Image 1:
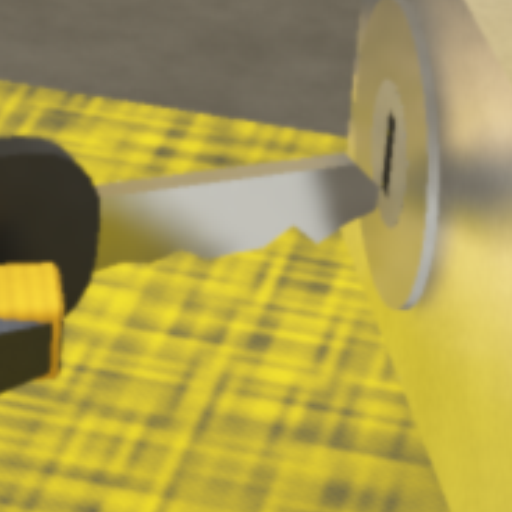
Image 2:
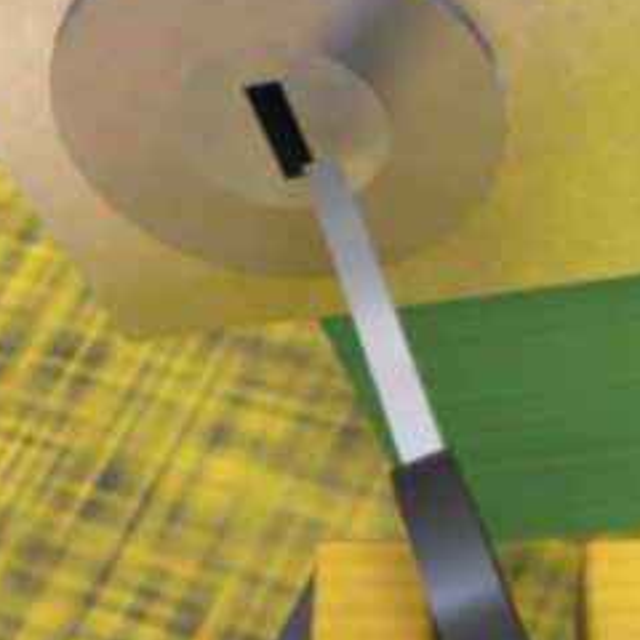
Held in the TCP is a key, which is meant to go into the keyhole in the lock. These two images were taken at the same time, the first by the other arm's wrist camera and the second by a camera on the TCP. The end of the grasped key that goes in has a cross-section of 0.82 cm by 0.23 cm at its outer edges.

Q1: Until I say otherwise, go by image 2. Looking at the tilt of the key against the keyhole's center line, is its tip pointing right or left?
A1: left
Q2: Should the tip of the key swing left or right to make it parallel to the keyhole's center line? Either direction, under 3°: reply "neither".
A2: right
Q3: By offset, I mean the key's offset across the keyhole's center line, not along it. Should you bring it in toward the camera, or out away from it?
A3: In toward the camera
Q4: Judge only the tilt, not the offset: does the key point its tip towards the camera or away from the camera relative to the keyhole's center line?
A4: away
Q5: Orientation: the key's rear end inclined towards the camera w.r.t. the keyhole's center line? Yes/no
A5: yes
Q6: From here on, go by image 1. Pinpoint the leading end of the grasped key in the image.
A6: (371, 193)
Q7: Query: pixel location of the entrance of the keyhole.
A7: (389, 154)
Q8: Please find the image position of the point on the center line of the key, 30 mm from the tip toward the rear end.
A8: (82, 232)
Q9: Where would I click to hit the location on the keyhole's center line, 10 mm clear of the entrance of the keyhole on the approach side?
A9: (285, 157)
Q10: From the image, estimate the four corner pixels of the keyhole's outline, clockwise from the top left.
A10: (390, 108), (396, 121), (387, 199), (382, 186)
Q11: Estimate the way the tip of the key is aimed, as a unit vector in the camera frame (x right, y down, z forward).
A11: [0.91, -0.14, 0.39]
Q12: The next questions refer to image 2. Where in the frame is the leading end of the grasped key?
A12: (329, 178)
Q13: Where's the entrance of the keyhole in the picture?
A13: (282, 131)
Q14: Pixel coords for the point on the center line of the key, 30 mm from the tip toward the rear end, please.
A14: (448, 518)
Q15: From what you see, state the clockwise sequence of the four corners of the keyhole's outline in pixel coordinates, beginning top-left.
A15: (241, 86), (279, 79), (320, 174), (285, 179)
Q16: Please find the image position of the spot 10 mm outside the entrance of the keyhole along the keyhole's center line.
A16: (273, 250)
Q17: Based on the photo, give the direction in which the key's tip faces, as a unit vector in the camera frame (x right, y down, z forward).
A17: [-0.28, -0.80, 0.53]
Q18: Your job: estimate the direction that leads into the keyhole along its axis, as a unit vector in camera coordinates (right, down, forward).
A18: [0.00, -0.90, 0.43]
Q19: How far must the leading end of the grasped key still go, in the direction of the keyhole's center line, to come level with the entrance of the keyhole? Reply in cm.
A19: 0.19 cm
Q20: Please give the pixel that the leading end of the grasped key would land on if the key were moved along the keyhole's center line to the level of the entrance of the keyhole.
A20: (330, 156)
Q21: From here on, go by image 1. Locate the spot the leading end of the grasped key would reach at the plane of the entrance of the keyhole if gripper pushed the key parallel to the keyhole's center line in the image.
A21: (391, 192)
